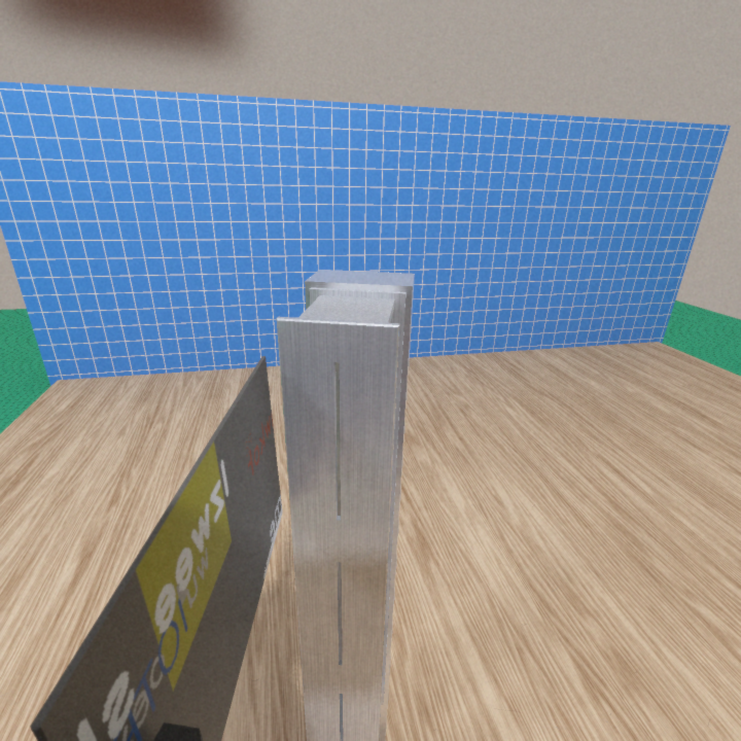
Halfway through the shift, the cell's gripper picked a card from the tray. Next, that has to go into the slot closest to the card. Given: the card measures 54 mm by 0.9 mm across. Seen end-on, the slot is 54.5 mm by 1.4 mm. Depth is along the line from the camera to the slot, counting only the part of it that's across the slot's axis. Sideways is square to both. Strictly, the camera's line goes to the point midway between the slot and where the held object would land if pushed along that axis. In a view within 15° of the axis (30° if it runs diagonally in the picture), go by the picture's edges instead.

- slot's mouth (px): (337, 448)
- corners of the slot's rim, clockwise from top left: (334, 365), (339, 365), (340, 518), (336, 517)
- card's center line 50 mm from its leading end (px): (217, 587)
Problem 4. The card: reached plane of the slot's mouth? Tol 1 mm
yes
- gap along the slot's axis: 0.2 mm
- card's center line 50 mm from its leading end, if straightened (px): (186, 585)
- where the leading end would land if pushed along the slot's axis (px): (273, 440)
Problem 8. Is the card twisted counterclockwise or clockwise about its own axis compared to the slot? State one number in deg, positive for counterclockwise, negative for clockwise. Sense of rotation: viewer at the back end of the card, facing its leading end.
1.3
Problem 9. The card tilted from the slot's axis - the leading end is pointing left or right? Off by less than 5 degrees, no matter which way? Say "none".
left
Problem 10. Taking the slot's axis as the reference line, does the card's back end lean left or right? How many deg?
right, 6.4 degrees
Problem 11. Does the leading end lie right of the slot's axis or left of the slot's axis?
left
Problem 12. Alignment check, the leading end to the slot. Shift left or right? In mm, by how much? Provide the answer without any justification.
right, 18.0 mm
